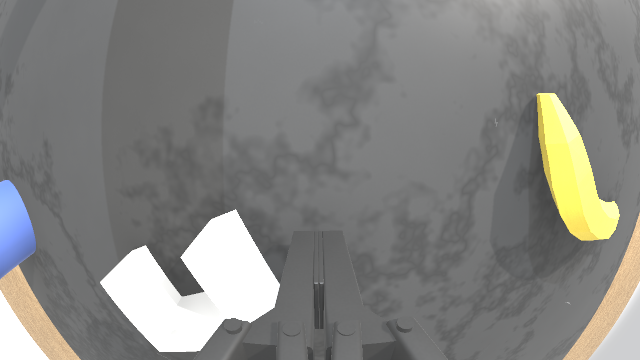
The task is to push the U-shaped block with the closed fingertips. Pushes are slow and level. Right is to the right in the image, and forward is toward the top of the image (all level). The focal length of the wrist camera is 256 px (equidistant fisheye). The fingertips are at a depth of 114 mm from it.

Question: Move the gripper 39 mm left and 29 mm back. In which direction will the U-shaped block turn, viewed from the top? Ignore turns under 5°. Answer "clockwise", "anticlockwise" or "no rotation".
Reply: clockwise

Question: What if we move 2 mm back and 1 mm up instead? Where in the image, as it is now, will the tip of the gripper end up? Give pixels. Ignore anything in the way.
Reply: [318, 258]
